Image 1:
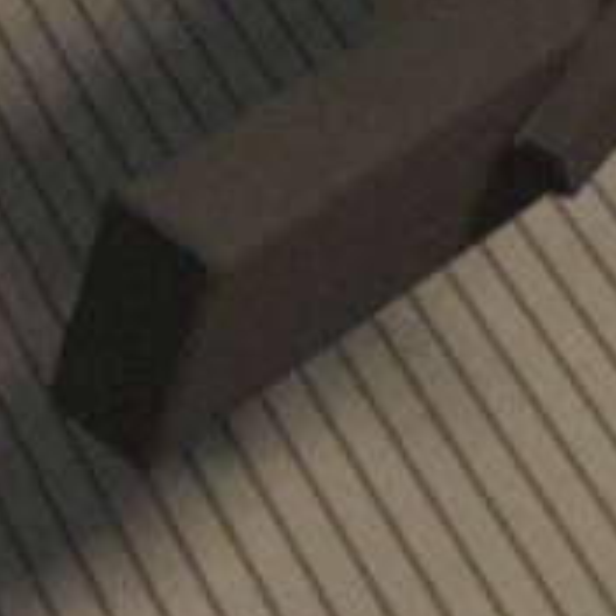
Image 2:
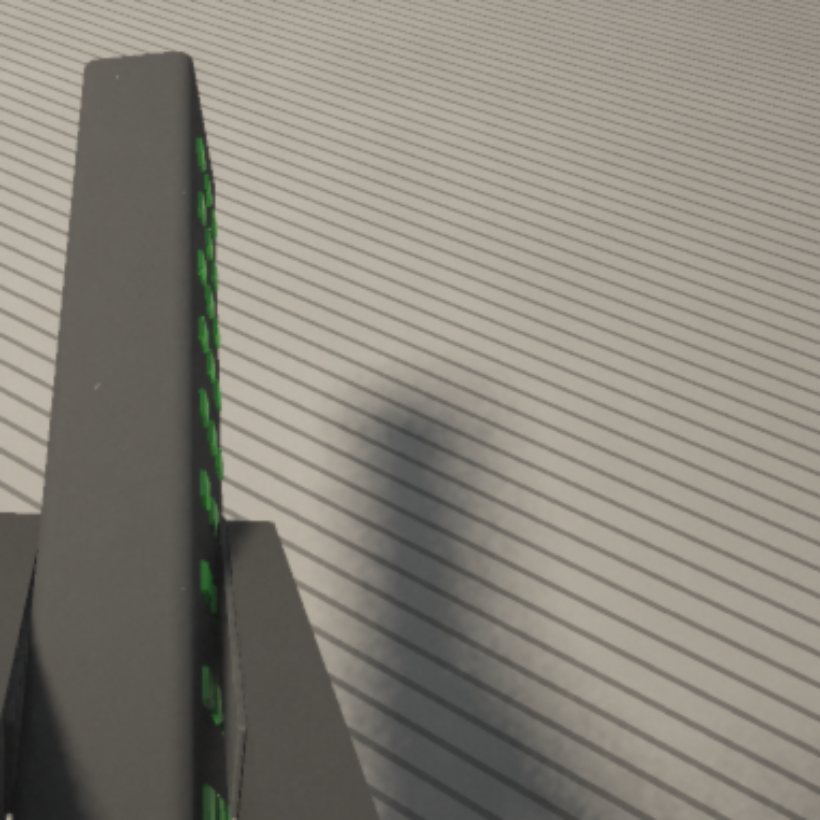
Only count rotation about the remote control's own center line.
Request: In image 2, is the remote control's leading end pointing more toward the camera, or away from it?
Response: away
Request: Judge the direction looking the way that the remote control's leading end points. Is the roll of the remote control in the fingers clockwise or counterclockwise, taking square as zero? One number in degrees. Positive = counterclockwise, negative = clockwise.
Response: 11
